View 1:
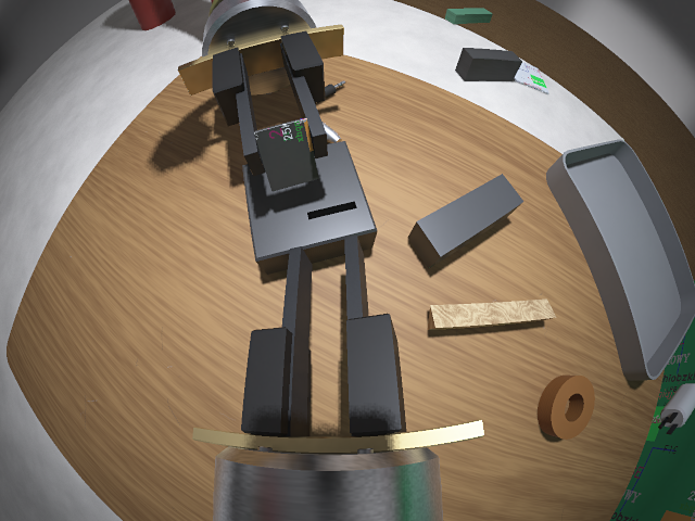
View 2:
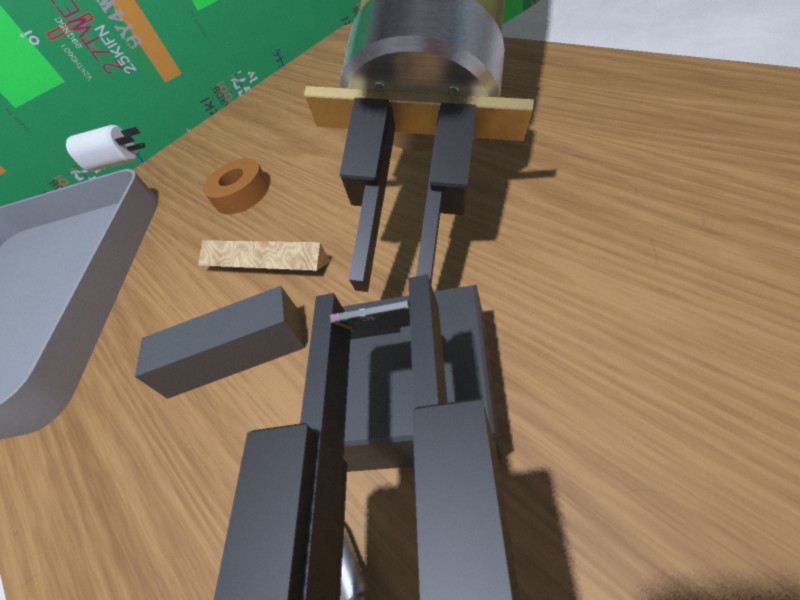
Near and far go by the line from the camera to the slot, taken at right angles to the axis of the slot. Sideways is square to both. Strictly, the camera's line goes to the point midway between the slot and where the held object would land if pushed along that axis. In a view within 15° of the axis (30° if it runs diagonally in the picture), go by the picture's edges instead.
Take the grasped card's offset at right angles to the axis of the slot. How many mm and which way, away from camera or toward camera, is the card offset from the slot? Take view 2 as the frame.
16.1 mm toward the camera.
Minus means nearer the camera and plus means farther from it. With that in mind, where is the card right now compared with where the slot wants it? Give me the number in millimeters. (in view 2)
-16.1 mm
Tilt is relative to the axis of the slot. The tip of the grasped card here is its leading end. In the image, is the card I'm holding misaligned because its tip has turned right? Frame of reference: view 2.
Yes
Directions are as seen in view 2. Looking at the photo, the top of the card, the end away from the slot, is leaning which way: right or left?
left
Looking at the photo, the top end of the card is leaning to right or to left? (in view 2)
left
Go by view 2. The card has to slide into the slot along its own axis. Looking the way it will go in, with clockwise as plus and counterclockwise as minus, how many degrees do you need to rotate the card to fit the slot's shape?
+2°
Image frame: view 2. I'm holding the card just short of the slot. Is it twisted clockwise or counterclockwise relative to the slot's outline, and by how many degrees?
Counterclockwise, 2 degrees.
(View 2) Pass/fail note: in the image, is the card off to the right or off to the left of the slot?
Off to the right
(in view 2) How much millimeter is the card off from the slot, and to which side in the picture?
9.7 mm to the right
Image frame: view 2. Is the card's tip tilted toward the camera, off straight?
No.
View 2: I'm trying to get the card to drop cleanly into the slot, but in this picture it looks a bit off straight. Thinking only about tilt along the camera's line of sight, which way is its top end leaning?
Toward the camera
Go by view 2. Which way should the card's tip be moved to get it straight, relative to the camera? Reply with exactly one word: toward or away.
toward
